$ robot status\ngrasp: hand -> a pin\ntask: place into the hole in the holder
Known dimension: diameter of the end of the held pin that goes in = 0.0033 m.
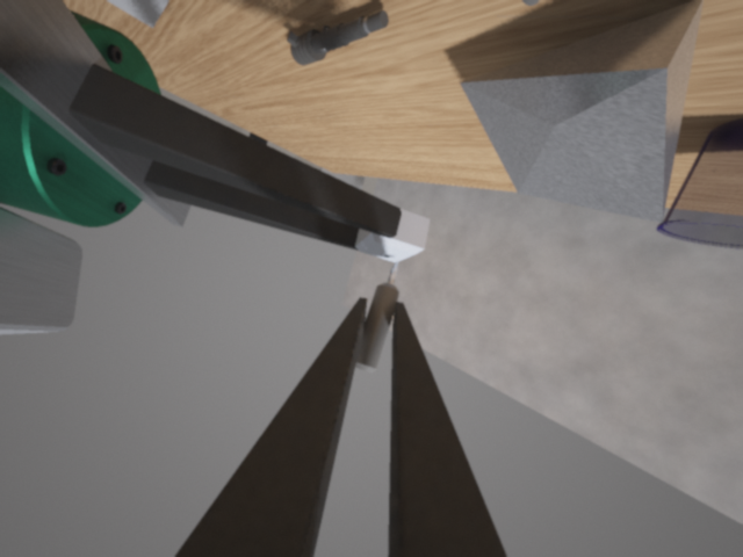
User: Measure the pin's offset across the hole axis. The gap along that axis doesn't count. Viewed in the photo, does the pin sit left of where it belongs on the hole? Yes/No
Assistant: No
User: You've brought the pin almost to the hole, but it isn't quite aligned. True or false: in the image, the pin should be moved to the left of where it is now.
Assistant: True
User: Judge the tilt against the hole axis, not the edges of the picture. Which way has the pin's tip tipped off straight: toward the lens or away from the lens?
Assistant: Away from the lens, by 6°.
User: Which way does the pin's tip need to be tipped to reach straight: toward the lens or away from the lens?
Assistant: Toward the lens, by 6°.
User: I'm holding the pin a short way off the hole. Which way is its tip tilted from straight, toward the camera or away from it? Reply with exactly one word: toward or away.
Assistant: away
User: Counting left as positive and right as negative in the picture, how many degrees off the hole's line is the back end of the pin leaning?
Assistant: 6°
